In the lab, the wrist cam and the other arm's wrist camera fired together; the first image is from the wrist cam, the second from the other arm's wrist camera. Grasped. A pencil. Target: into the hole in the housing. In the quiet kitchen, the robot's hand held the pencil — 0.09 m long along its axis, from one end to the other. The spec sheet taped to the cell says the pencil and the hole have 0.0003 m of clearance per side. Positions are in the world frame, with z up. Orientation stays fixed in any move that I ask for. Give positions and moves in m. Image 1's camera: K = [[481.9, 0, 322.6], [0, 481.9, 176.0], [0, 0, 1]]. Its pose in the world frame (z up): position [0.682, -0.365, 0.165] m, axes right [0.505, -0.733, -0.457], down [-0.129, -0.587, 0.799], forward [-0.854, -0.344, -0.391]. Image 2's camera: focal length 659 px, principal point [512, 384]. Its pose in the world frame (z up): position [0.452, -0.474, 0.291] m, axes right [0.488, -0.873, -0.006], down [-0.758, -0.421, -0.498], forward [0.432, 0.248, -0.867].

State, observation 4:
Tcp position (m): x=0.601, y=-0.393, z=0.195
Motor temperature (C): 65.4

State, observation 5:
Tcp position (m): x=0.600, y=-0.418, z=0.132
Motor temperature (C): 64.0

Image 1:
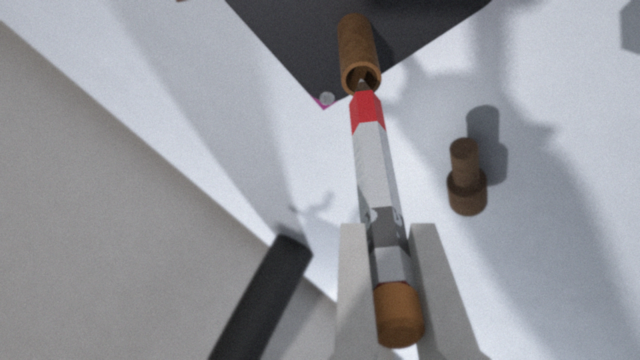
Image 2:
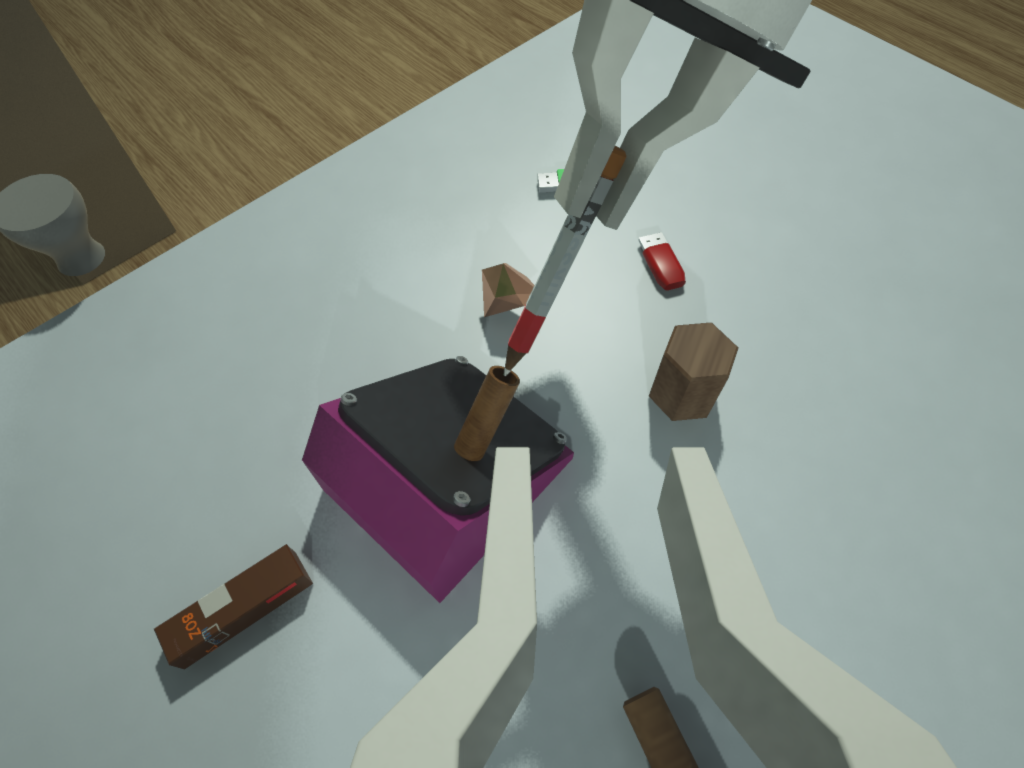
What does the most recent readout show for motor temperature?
64.0 C

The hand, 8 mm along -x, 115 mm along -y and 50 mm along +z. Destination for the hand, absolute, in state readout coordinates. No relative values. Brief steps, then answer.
Now at x=0.600, y=-0.418, z=0.132
Move by x=-0.008, y=-0.115, z=0.050
x: 0.600 - 0.008 = 0.592
y: -0.418 - 0.115 = -0.533
z: 0.132 + 0.050 = 0.182
Answer: x=0.592, y=-0.533, z=0.182

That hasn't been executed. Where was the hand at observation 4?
x=0.601, y=-0.393, z=0.195

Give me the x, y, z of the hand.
x=0.600, y=-0.418, z=0.132

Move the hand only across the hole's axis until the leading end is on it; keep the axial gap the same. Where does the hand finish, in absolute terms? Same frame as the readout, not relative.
x=0.600, y=-0.418, z=0.132
